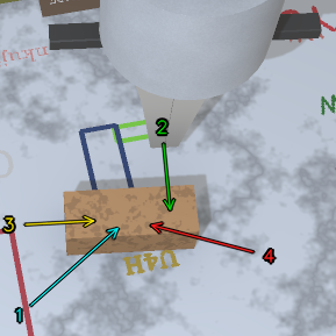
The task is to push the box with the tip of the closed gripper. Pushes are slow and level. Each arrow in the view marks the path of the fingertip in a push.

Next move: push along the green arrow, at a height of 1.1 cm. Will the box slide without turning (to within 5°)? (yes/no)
no
